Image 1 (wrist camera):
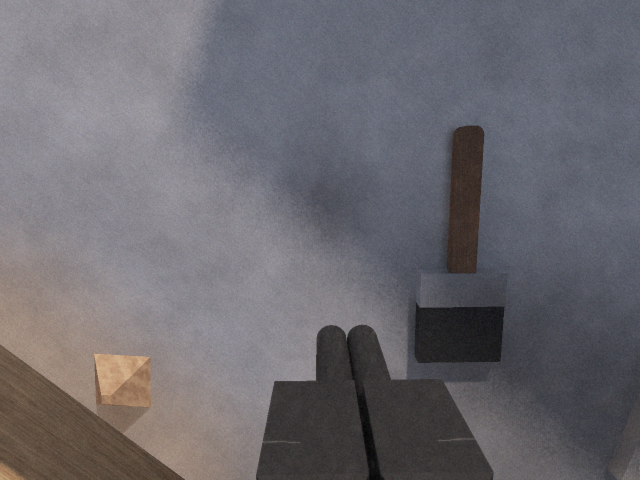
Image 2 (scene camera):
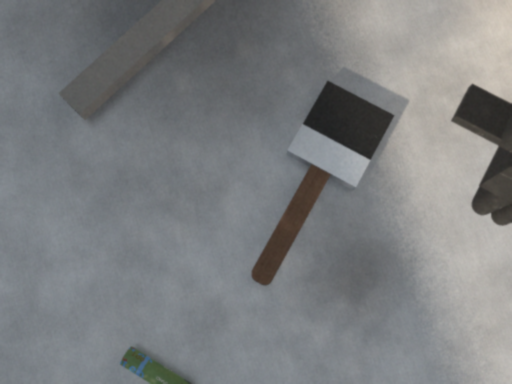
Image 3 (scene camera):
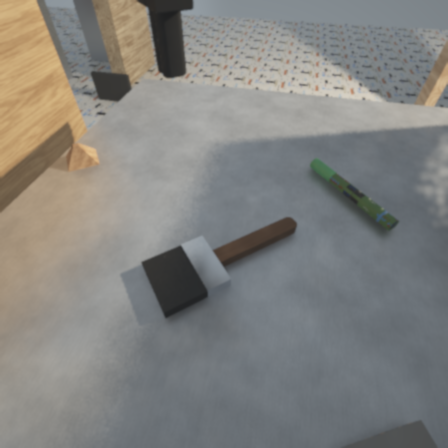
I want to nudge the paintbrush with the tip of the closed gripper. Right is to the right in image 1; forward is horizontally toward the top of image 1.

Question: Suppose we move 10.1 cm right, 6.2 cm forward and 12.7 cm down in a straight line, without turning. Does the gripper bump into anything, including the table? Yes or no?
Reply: No
